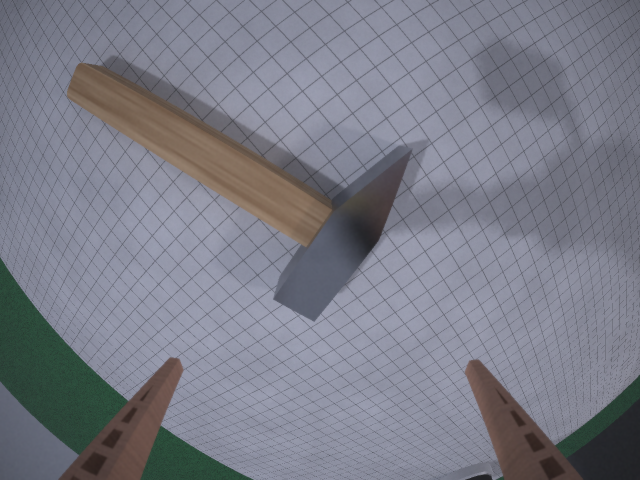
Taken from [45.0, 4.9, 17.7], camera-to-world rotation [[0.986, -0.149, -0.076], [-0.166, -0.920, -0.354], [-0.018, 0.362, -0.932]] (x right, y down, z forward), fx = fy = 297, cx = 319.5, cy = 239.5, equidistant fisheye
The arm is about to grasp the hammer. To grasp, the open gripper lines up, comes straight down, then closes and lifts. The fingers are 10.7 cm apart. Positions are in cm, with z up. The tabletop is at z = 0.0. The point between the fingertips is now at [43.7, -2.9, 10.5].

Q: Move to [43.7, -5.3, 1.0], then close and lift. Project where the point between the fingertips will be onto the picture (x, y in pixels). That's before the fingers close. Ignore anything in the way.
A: [330, 293]

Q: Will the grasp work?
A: No.
